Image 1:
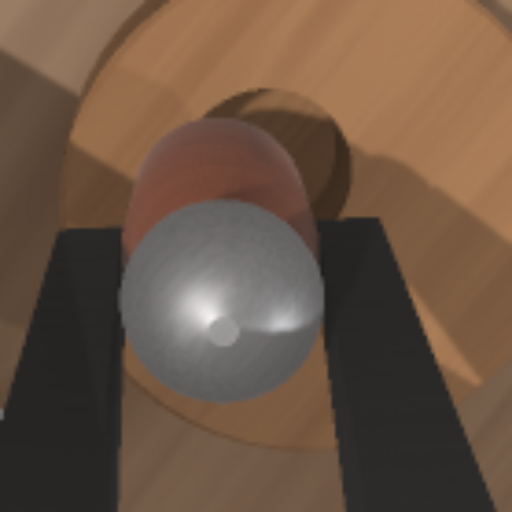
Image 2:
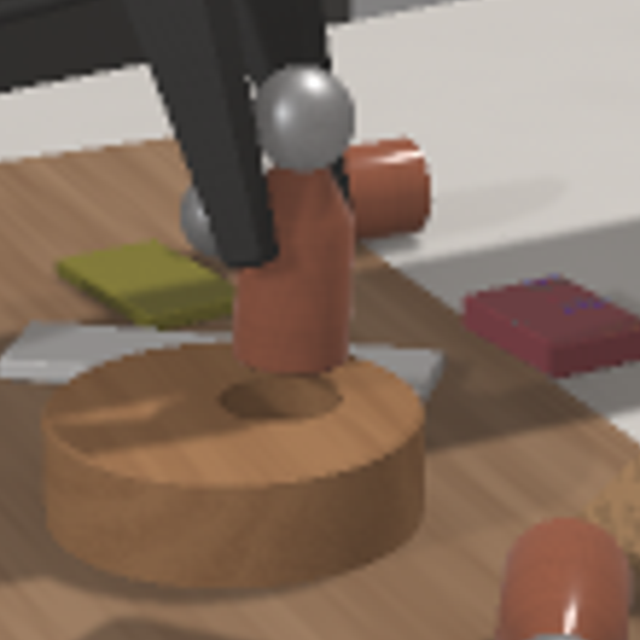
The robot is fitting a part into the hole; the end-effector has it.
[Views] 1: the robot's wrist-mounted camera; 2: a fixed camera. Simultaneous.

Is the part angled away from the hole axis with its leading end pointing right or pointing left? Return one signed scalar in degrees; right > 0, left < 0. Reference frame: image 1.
3

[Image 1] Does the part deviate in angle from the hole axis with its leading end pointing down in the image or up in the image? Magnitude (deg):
Down, 2 degrees

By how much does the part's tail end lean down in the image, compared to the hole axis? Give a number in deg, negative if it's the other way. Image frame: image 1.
-2

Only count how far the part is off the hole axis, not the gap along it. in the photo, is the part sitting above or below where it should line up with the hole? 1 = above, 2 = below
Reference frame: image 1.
2
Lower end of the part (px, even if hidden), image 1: (217, 200)
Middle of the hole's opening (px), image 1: (266, 173)
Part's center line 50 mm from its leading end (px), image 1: (222, 319)
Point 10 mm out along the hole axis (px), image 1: (275, 193)
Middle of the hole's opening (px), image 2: (280, 399)
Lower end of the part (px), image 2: (289, 356)
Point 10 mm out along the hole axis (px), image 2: (279, 347)
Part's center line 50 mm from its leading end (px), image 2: (304, 88)
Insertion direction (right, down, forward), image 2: [0.03, 0.94, 0.33]
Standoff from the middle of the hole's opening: 5.6 mm
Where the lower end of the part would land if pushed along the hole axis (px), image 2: (290, 385)
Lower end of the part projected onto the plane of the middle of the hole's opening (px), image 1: (215, 189)

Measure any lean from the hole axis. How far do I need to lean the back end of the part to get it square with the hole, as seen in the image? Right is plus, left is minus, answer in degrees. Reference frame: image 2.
-4°

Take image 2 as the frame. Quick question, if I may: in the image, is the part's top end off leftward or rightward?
It is off 4° rightward.
